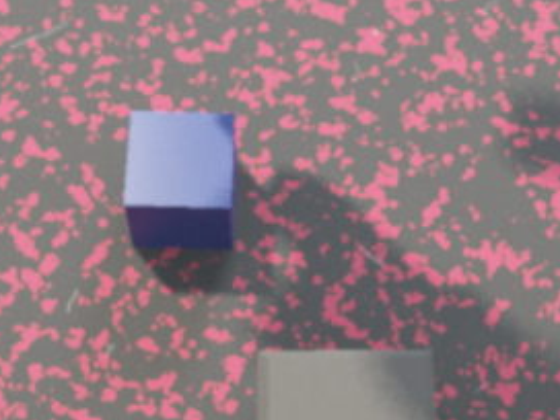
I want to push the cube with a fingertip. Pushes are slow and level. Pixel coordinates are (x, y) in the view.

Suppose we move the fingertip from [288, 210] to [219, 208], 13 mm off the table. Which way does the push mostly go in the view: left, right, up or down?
left

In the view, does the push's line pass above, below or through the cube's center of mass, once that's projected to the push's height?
Below it

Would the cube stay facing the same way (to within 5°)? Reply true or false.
false
